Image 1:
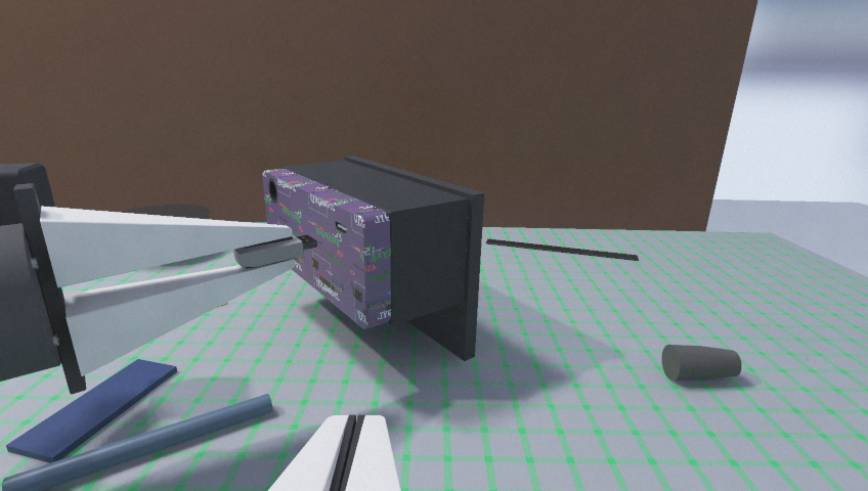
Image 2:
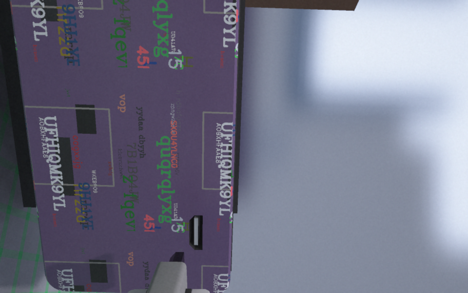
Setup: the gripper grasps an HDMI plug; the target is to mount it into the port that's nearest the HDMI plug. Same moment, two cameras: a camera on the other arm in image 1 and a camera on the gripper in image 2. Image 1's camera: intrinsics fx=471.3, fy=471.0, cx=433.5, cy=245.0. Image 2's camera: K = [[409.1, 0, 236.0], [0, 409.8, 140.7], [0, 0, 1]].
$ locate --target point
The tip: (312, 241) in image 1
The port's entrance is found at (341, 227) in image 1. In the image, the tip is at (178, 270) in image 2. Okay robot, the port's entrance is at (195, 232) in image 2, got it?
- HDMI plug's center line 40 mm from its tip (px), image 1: (239, 256)
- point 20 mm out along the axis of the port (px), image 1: (309, 233)
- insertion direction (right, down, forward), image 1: [0.79, -0.19, 0.58]
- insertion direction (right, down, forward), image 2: [0.00, -0.31, 0.95]
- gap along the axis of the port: 19.2 mm
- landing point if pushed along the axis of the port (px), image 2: (185, 239)
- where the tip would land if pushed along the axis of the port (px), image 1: (343, 235)
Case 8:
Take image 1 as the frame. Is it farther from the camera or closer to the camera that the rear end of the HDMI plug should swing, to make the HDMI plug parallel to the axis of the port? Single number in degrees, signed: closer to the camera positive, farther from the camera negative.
2.3
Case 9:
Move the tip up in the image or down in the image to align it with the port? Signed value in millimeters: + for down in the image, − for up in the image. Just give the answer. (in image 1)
-4.7
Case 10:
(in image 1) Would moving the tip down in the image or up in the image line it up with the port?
up
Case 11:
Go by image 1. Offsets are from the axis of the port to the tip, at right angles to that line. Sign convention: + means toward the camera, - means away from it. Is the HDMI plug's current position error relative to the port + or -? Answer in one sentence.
The error is +.
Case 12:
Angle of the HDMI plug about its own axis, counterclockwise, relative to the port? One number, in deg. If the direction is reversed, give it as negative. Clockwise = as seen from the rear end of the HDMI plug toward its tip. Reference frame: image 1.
1.9
